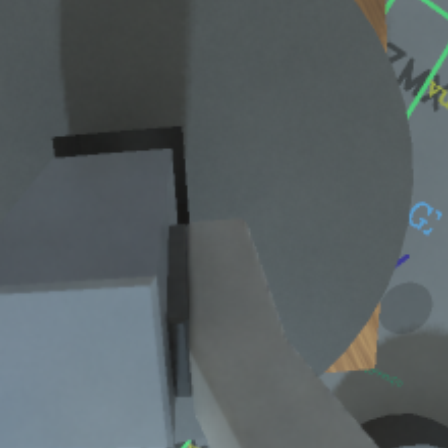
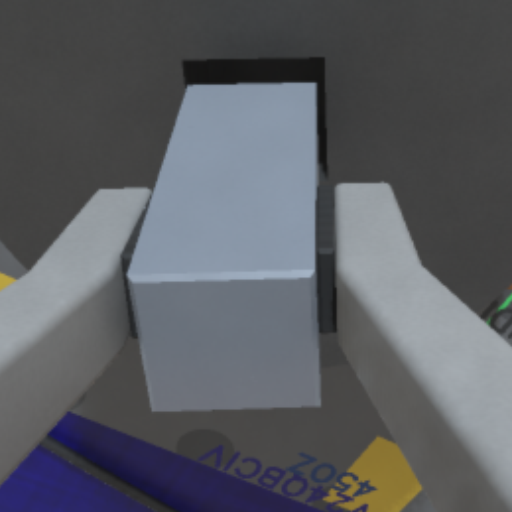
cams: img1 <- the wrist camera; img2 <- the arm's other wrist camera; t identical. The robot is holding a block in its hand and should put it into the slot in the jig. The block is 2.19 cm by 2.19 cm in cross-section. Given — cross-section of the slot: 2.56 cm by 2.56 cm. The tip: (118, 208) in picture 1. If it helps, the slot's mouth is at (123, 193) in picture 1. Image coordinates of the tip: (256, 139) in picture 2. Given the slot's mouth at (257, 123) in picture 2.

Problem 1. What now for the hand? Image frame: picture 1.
It's lined up and straight, so slide it straight in.
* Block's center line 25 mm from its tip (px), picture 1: (101, 261)
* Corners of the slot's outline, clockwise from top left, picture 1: (51, 137), (182, 125), (191, 248), (69, 257)
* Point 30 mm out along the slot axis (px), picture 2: (245, 205)
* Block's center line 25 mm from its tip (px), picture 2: (246, 212)
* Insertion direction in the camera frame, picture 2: [-0.03, -0.53, 0.85]
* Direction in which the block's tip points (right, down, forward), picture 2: [-0.04, -0.53, 0.85]
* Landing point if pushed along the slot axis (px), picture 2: (259, 120)
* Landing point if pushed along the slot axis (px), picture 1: (122, 196)
